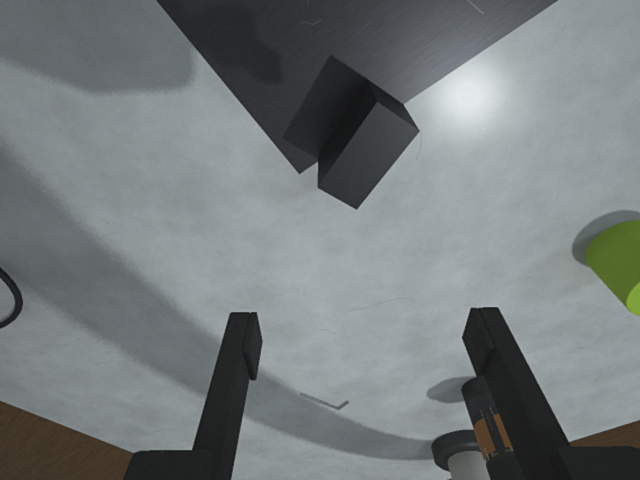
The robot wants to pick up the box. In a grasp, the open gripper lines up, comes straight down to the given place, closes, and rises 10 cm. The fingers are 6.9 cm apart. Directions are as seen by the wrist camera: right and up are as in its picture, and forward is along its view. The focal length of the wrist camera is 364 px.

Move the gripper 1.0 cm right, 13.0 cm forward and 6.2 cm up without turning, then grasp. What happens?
It slips out as the fingers close.

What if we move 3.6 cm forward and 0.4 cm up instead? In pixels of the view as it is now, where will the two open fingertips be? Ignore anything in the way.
(273, 298) and (431, 294)

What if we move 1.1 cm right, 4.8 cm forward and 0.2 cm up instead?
(299, 298) and (446, 295)

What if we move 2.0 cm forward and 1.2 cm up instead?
(268, 284) and (444, 281)

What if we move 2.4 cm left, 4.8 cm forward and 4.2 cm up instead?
(226, 213) and (373, 209)

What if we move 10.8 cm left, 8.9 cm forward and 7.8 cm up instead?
(100, 156) and (217, 153)

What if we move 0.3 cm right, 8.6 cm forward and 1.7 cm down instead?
(289, 320) and (410, 318)

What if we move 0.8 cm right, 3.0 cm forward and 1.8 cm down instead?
(291, 352) and (456, 349)
